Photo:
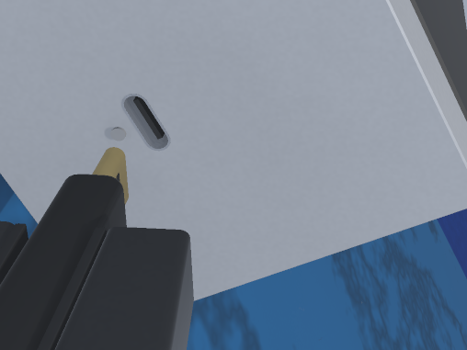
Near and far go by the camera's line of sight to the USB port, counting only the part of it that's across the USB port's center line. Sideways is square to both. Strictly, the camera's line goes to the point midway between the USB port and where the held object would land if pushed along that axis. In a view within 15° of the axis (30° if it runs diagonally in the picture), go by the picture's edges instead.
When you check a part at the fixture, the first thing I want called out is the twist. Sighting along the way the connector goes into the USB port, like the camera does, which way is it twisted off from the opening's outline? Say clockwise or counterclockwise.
clockwise
